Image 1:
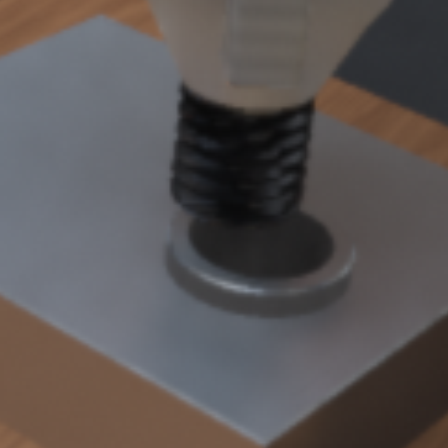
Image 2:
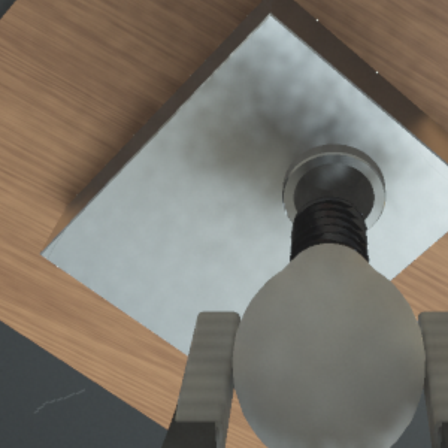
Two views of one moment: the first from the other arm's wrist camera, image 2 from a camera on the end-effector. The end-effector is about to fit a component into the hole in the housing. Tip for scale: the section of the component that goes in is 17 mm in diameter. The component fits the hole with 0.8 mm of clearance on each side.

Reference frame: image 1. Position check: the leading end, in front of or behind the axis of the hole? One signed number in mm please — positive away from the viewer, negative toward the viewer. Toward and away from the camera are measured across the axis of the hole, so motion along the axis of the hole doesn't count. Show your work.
Image 1: leading end at (235, 197), hole at (261, 238)
Image 2: leading end at (329, 226), hole at (334, 198)
Let g be the gap along the axis, d the offset away from image 1's camera, and s the offset to the right in image 1
s ≈ -3.8 mm
In image 1 it looks 4.7 mm out along the axis: 0.85 g + 0.53 d + 0.01 s = 4.7
In image 2 it looks -1.1 mm across the axis (right is positive): -0.99 d + 0.16 s = -1.1
Solving: g = 5.3 mm, d = 0.5 mm
Answer: 0.5

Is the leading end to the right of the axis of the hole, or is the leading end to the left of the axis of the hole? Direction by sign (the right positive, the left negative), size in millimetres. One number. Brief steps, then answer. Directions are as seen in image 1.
Leading end at (235, 197), hole at (261, 238)
Gap along the axis ≈ 5.3 mm
Pushed straight in, it lands at (231, 232)
Its miss has a component of 30.3 px to the left
Scale that way ≈ 7.95 px/mm
Offset = 30.3 / 7.95 = 3.8 mm
Answer: -3.8

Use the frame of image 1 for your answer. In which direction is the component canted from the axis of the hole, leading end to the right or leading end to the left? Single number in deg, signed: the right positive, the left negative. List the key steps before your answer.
Leading end at (235, 197)
10 mm back along its center line: (244, 126)
If it were straight, that would be at (244, 126)
The difference has a component of 0.0 px to the right
At about 8.23 px/mm, that's 0.0 / 8.23 = 0.0 mm
Its back end leans asin(0.0 / 10) = 0° that way
Answer: 0

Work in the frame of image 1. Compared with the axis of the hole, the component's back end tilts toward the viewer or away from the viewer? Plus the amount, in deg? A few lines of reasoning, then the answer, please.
If it were straight, the component would be seen about 59° from end-on
It's seen about 59° from end-on
Its back end leans 59 - 59 = 0°
Answer: 0°
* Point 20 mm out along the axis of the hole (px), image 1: (279, 98)
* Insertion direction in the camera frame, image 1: [-0.08, 0.84, 0.54]
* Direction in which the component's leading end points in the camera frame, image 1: [-0.08, 0.84, 0.54]
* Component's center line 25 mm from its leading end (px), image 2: (329, 307)
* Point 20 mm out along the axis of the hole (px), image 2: (334, 256)
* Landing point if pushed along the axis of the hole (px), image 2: (329, 212)

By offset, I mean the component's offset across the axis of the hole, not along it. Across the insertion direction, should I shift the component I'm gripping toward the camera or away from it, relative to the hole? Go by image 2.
I should shift it toward the camera.

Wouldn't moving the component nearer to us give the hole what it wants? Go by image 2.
Yes

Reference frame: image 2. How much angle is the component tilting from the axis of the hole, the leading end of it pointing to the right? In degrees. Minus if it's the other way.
0
